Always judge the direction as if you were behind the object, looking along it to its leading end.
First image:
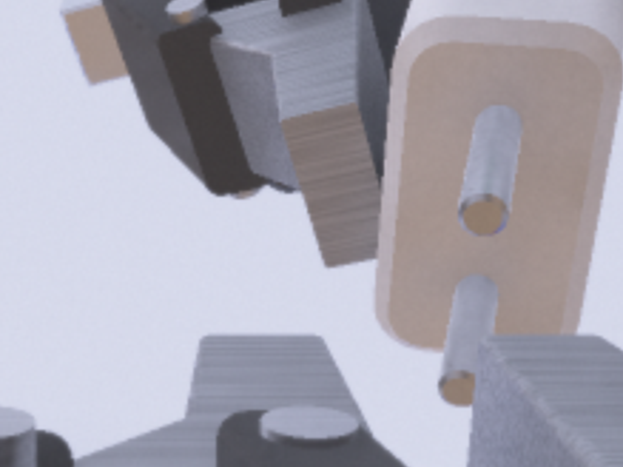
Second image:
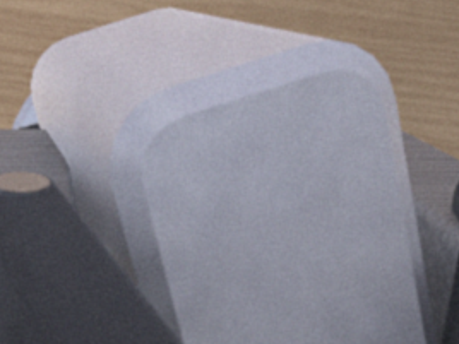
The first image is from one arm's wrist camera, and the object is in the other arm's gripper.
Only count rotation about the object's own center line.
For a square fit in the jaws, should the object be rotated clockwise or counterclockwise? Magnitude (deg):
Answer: Clockwise, 17°
